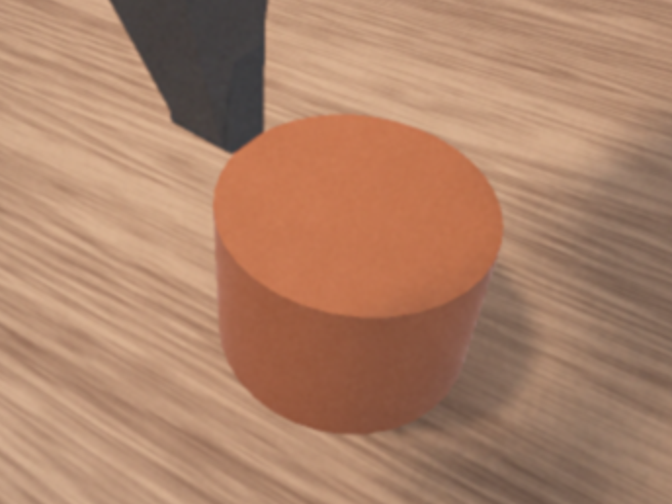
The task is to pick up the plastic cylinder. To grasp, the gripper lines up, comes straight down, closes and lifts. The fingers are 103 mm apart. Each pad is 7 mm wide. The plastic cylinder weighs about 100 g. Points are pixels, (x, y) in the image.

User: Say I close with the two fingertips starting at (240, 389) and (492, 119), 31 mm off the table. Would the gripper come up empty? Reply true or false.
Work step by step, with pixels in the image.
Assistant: Way in: clear.
The fingers overlap it by 9 mm from their tips.
Width at the pads: 59 mm
Once gripped, the pads press on it head-on.
Weight: about 100 g
Center of mass: (349, 262), 6 mm horizontally from the middle of where it's gripped
The pads can hold that.
Answer: false
